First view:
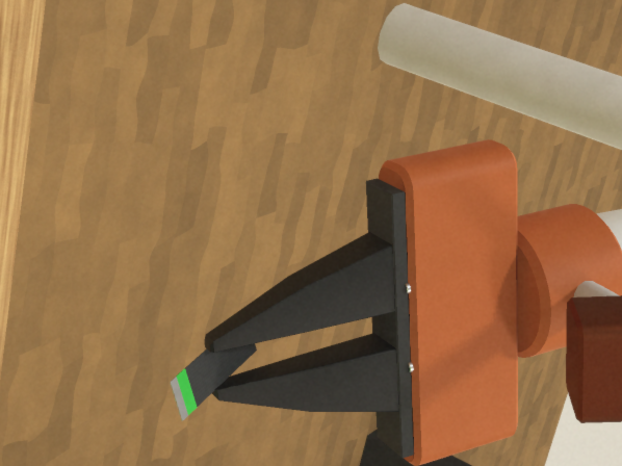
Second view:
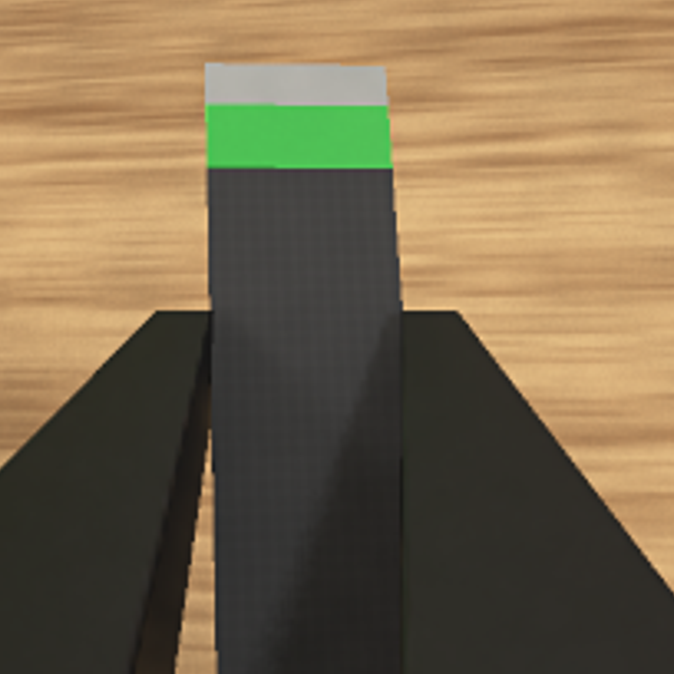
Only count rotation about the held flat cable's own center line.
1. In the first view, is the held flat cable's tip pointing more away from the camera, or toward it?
Toward

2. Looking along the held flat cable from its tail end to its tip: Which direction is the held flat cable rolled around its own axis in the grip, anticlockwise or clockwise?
Clockwise

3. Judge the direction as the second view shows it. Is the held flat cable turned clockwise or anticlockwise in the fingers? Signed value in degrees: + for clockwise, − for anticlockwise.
+10
